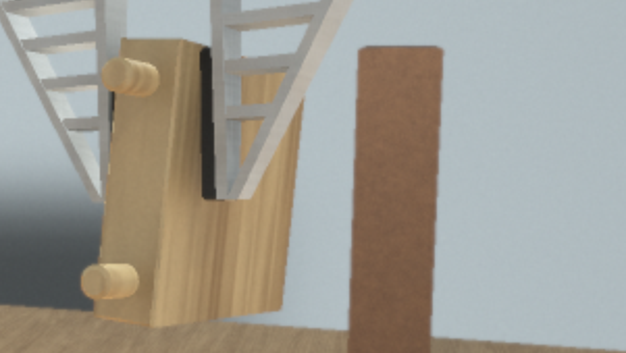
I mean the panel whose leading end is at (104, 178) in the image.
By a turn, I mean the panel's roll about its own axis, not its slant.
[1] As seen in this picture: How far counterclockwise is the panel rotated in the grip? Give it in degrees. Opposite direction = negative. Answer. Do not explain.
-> -7
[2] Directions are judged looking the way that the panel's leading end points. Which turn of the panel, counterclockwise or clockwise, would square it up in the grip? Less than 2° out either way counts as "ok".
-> Clockwise
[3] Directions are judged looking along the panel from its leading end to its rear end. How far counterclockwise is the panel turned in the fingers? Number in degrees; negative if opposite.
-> -7
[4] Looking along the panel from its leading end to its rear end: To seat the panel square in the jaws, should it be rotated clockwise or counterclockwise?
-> Counterclockwise
